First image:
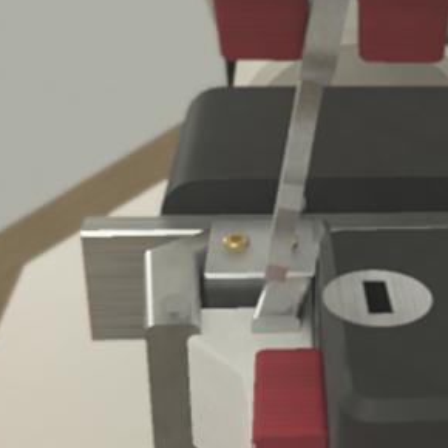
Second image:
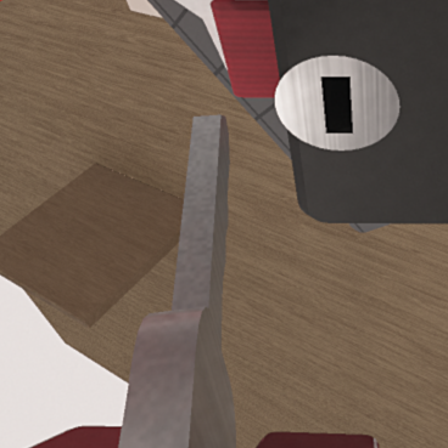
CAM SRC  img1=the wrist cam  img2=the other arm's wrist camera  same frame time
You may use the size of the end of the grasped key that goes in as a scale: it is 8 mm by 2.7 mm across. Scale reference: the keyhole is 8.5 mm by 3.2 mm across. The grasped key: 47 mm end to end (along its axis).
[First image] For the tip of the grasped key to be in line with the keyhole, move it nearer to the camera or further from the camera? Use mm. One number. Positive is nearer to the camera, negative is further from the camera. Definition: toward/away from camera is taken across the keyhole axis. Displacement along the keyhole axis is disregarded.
-1.1
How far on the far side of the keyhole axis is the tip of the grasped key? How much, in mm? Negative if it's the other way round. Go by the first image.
-1.1
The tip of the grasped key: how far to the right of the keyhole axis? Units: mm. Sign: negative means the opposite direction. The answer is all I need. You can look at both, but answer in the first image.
-13.1
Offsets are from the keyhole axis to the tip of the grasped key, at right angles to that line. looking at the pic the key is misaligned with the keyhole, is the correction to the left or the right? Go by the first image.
to the right
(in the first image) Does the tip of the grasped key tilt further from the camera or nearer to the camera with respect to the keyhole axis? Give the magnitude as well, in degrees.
1° nearer
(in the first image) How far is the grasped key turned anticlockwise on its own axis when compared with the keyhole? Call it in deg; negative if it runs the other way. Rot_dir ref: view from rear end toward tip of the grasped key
-2
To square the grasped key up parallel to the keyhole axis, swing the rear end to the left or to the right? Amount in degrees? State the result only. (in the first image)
10° left
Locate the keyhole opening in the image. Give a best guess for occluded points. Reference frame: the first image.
(377, 296)
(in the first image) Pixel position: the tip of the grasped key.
(274, 276)
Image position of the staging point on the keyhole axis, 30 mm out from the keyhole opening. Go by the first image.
(385, 69)
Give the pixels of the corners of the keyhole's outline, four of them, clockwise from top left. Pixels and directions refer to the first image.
(361, 280), (385, 280), (394, 314), (368, 314)
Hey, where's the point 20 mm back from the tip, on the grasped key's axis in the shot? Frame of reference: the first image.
(302, 126)
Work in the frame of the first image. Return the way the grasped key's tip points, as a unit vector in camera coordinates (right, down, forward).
[-0.19, 0.95, 0.24]
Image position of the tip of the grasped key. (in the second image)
(214, 125)
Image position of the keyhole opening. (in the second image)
(337, 105)
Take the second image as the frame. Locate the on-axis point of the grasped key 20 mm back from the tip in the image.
(203, 279)
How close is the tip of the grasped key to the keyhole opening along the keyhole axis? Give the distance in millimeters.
3.3 mm
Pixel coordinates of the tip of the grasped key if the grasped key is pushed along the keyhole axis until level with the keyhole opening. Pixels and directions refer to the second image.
(220, 106)
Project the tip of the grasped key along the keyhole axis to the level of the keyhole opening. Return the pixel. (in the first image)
(274, 299)
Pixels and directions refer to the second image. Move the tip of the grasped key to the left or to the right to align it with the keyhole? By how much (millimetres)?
12.6 mm right
